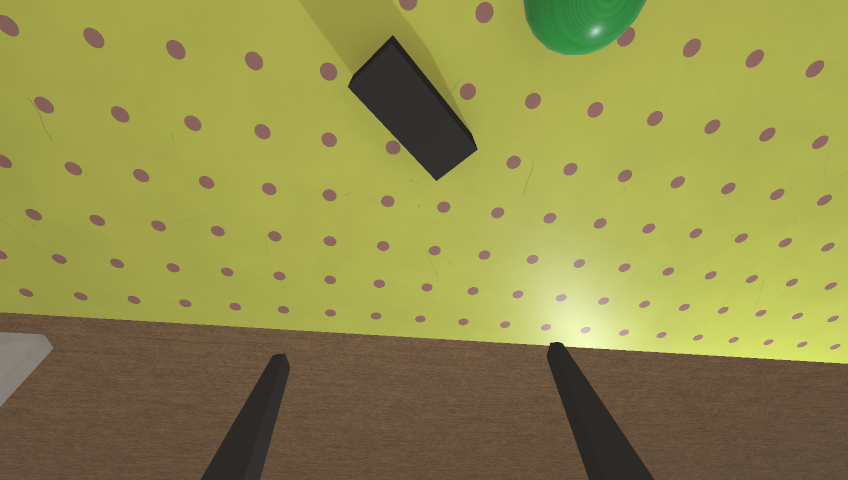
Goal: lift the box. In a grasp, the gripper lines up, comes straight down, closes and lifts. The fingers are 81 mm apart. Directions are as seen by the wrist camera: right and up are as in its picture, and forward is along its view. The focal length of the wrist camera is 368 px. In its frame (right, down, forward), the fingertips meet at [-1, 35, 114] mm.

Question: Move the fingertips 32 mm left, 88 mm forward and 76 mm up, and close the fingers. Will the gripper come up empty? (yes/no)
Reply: yes

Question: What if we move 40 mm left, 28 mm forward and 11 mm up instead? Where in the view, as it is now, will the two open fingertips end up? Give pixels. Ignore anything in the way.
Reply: [210, 308] and [421, 300]

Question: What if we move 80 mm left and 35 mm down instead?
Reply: [28, 474] and [293, 461]

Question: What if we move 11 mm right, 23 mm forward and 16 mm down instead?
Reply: [340, 384] and [557, 374]

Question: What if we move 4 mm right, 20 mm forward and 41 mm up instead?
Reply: [318, 227] and [539, 219]
